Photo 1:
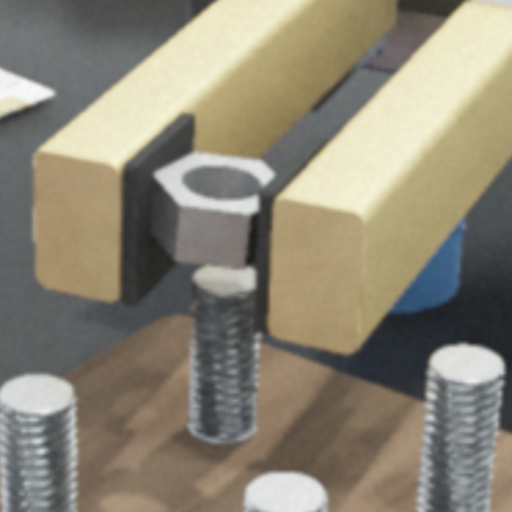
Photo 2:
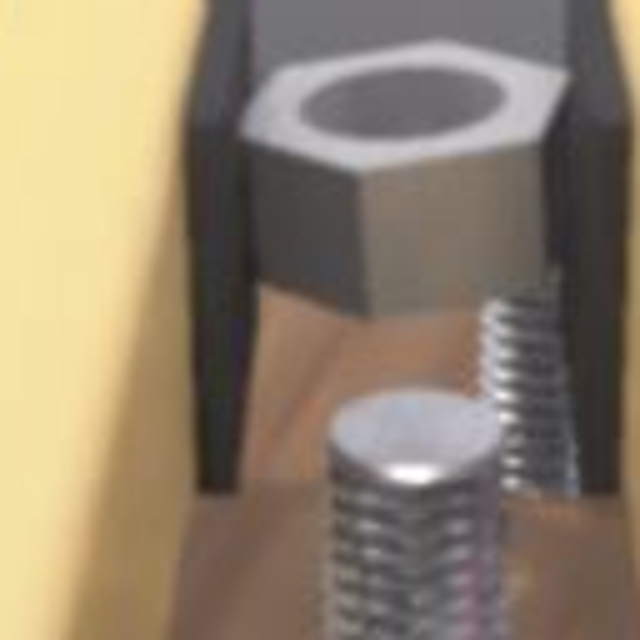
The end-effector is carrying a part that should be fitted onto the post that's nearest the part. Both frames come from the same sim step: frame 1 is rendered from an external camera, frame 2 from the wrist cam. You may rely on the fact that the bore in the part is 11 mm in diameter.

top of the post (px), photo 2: (417, 429)
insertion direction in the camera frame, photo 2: [0.00, 0.92, 0.39]
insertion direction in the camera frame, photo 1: [-0.01, 0.82, 0.57]
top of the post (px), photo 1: (227, 278)
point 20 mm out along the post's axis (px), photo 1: (231, 143)

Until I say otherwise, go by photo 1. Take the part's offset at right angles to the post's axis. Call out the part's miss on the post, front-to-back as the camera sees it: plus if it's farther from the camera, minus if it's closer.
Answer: -4.6 mm
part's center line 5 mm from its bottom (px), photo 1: (219, 206)

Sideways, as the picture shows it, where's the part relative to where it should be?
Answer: Too far left
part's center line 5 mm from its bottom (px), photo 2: (407, 164)

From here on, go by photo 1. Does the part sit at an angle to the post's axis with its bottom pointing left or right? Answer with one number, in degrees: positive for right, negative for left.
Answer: -4
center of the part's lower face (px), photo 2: (413, 252)
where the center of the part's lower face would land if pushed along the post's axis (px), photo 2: (413, 387)
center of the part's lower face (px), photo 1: (216, 240)
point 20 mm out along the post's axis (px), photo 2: (417, 68)
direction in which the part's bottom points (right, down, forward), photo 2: [0.07, 0.92, 0.39]
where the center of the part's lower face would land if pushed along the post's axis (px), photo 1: (214, 292)

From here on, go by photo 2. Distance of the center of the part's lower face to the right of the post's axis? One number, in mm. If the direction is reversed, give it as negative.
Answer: -0.2

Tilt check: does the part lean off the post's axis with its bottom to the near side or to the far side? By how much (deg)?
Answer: 0 degrees
